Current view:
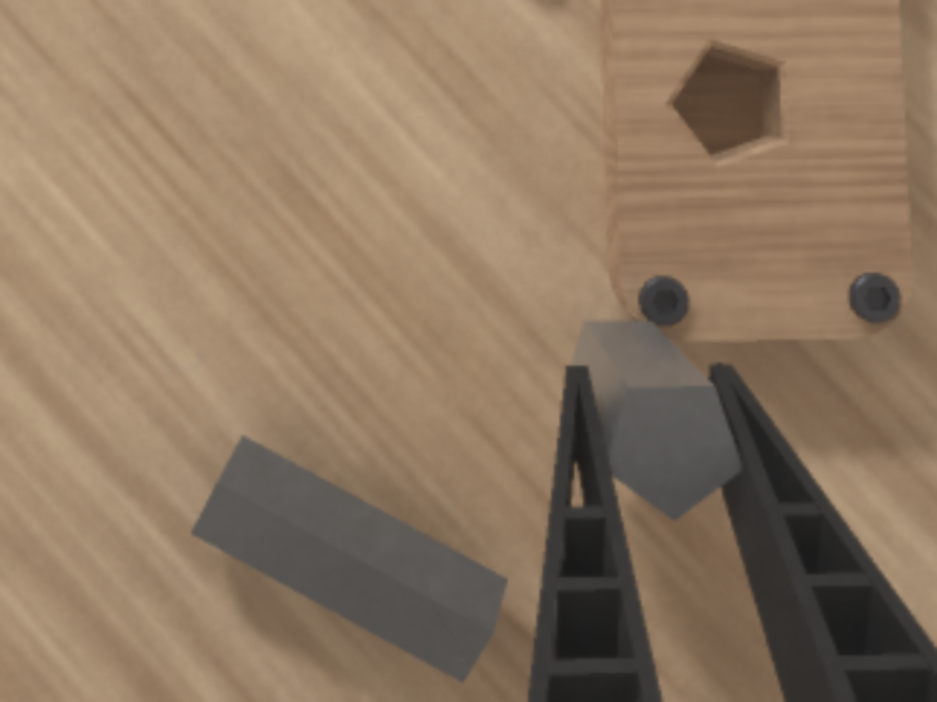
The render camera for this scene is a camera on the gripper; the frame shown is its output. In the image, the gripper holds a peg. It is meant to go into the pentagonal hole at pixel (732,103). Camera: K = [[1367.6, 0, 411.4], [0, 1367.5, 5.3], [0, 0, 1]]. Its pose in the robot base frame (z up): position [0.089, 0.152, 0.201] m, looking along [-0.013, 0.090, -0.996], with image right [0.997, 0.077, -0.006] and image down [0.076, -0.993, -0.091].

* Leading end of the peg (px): (617, 366)
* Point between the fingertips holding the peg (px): (646, 400)
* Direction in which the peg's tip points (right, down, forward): [0.01, 0.06, 1.00]

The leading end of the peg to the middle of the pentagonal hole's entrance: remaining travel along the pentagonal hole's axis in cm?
Hard to tell from nearly end-on: probably 0.00 to 1.30 cm. A side view would settle it.
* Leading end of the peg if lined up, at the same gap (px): (736, 102)
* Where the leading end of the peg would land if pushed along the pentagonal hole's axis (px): (615, 364)

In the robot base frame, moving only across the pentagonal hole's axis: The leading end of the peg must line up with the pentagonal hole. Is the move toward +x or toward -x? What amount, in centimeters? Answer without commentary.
+x, 1.38 cm

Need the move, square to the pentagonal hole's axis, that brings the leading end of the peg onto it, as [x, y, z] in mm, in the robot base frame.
[13.8, 36.2, 0.0]

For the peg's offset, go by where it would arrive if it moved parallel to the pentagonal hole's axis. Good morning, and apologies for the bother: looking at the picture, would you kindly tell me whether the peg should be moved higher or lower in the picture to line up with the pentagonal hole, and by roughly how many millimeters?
Higher, by 35.0 mm

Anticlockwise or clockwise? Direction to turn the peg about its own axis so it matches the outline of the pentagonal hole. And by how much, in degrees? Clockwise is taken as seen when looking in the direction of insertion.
Clockwise, 18 deg

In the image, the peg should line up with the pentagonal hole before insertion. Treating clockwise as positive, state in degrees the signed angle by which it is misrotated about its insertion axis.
-18°

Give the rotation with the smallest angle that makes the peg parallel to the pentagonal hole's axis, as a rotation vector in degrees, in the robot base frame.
[-2, 0, 0]

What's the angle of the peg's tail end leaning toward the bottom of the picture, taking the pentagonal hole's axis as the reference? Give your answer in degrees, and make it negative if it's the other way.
1

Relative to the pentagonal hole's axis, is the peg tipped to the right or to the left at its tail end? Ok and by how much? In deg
0 deg
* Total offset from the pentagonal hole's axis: 3.87 cm
